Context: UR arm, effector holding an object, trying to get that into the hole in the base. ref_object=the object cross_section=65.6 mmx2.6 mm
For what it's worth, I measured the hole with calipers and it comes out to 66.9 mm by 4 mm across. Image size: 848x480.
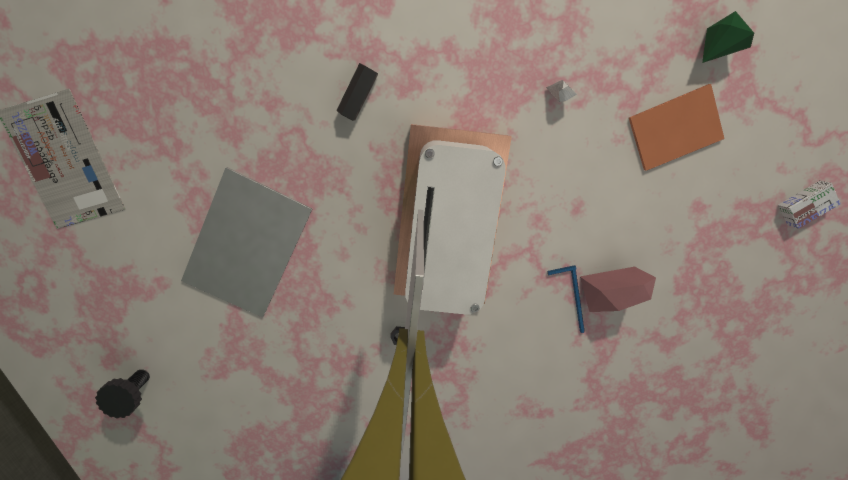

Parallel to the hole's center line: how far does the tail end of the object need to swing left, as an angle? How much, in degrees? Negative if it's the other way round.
0
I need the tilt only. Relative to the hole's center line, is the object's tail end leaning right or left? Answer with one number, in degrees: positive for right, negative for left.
0
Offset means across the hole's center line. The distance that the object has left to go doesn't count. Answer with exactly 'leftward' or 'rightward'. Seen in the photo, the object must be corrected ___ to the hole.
rightward
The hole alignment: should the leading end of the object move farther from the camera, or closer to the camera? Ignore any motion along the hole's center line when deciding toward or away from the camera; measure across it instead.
closer
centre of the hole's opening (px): (424, 240)
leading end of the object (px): (413, 270)
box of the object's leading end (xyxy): [405, 209, 423, 327]
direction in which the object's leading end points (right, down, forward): [0.00, -0.27, 0.96]
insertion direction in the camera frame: [0.00, -0.27, 0.96]
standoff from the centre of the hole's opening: 48 mm
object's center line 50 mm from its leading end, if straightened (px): (411, 311)
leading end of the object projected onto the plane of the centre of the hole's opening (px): (415, 244)
